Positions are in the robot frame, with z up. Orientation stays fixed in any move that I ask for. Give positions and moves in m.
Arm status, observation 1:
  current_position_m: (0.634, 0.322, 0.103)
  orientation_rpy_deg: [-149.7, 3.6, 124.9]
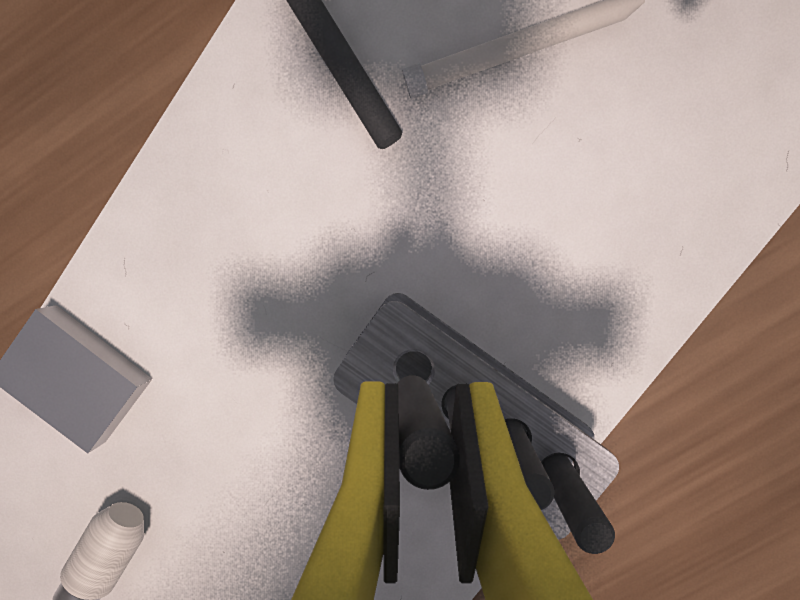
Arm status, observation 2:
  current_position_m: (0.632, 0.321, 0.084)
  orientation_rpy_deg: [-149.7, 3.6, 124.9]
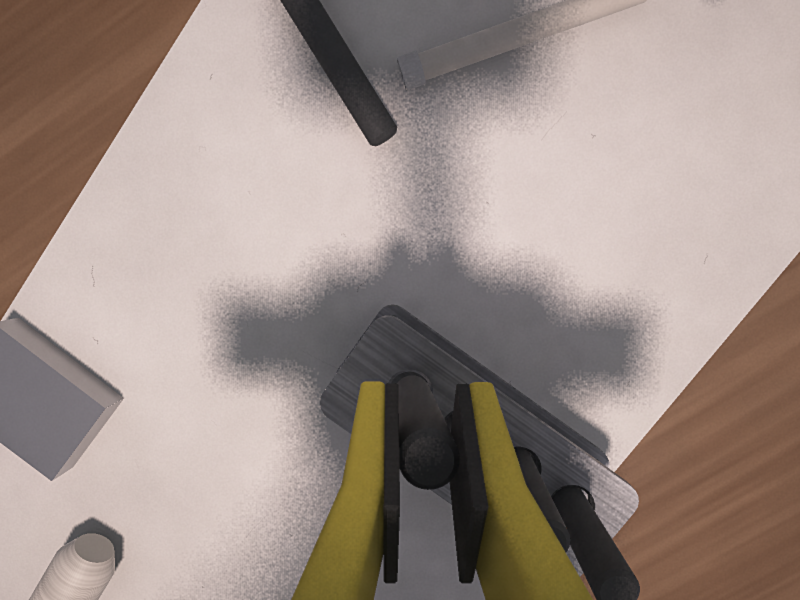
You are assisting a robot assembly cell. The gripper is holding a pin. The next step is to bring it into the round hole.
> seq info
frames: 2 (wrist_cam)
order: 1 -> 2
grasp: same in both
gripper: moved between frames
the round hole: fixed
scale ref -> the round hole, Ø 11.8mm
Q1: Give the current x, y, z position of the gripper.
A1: (0.632, 0.321, 0.084)
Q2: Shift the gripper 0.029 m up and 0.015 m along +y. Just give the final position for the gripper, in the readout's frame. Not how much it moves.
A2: (0.632, 0.336, 0.113)
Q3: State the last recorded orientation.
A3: [-149.7, 3.6, 124.9]
